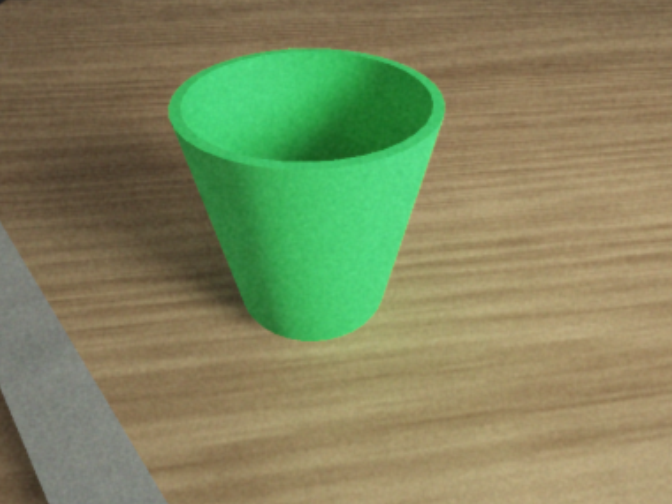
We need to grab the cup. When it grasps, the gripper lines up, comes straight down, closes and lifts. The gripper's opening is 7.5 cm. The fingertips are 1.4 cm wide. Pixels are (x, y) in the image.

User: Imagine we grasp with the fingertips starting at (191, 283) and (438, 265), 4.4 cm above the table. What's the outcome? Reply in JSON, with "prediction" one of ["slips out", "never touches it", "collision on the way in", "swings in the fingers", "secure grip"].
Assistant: {"prediction": "slips out"}
